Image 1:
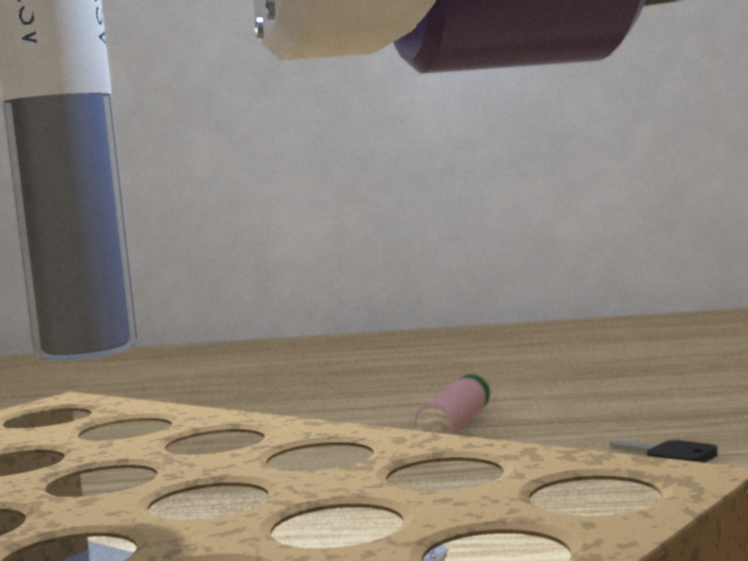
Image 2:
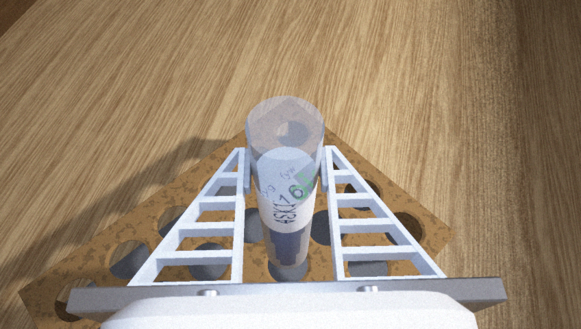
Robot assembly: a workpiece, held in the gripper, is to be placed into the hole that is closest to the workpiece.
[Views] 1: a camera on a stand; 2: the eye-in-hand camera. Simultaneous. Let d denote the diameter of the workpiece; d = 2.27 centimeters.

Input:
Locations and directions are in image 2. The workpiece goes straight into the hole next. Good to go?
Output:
Yes. It's lined up and straight, so push it straight in.
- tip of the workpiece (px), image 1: [87, 351]
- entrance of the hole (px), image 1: [101, 476]
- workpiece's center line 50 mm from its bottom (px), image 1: [60, 122]
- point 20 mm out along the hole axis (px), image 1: [91, 389]
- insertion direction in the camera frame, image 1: [0.08, 0.99, 0.12]
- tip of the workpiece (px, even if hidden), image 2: [286, 248]
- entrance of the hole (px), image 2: [287, 263]
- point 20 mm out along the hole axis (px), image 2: [287, 253]
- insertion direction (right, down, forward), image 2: [0.00, 0.51, 0.86]
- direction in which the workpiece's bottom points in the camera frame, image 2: [0.00, 0.51, 0.86]
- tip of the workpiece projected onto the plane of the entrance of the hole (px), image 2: [287, 263]
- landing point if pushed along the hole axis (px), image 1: [101, 477]
